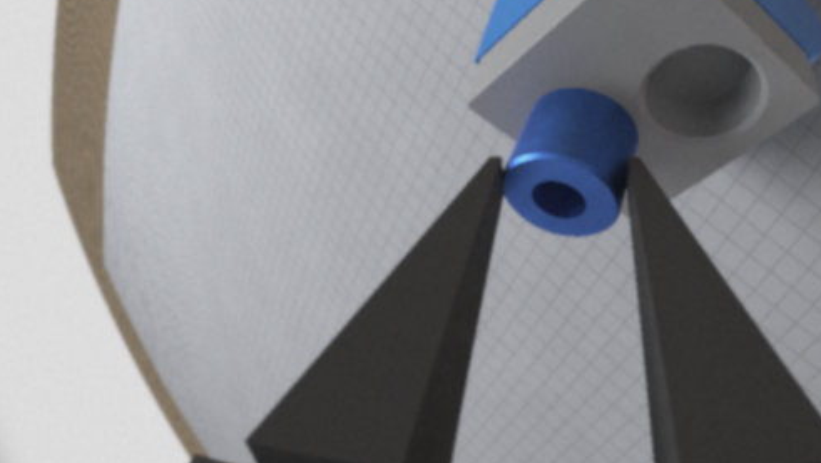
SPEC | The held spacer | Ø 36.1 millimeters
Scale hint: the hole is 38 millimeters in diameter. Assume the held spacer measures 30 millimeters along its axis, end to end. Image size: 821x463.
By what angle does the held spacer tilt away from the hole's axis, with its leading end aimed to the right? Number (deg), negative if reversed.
10
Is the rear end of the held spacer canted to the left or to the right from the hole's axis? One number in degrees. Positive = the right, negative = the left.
-10
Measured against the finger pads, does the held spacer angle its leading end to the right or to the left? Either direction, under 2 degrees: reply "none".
right
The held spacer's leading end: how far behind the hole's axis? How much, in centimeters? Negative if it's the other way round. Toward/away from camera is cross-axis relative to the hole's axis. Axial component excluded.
0.9
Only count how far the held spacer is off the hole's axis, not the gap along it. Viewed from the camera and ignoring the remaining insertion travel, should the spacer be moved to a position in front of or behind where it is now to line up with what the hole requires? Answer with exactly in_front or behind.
in_front
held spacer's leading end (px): (583, 131)
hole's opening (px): (703, 98)
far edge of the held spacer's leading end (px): (587, 169)
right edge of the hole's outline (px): (762, 96)
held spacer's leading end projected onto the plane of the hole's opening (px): (584, 122)
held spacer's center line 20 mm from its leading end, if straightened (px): (579, 176)
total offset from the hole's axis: 4.0 cm
